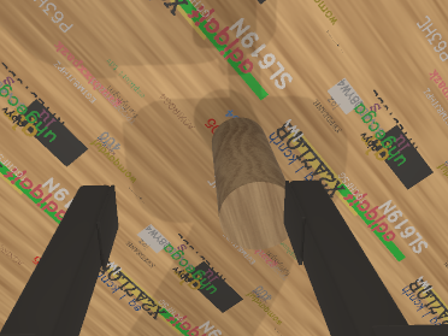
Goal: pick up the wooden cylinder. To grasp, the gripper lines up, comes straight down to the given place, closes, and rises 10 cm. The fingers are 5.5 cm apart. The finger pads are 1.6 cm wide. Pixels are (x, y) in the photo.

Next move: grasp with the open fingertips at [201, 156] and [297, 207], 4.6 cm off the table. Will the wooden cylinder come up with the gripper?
Yes
